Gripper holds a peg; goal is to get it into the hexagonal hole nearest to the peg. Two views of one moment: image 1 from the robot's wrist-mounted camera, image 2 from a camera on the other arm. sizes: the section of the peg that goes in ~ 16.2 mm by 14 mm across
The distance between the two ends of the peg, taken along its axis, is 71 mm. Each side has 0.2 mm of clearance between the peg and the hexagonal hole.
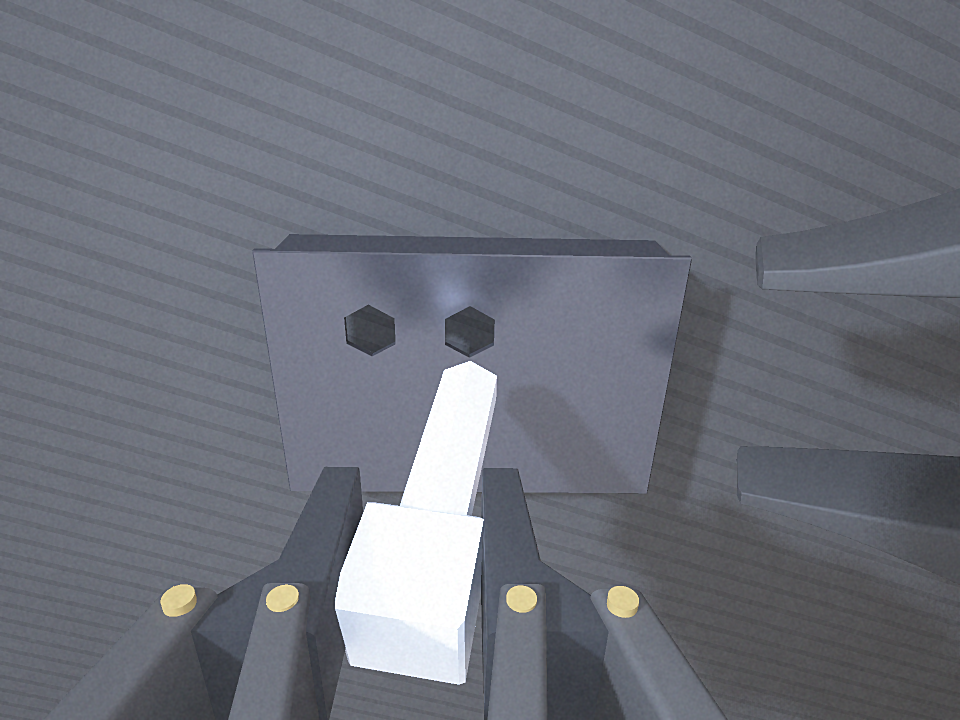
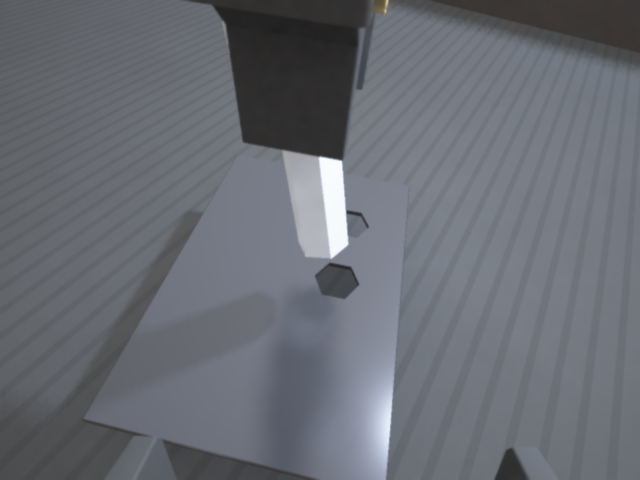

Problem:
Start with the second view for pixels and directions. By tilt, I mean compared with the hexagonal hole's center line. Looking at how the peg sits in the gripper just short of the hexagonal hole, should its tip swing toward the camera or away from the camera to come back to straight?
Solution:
Its tip should swing 11° away from the camera.

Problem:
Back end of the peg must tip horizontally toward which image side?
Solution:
Right

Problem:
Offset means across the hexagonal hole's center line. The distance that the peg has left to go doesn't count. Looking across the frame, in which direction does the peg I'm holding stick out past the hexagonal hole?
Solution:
To the left.

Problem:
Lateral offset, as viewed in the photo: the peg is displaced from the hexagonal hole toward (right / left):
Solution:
Left

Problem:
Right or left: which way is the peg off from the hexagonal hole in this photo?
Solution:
It's off to the left.
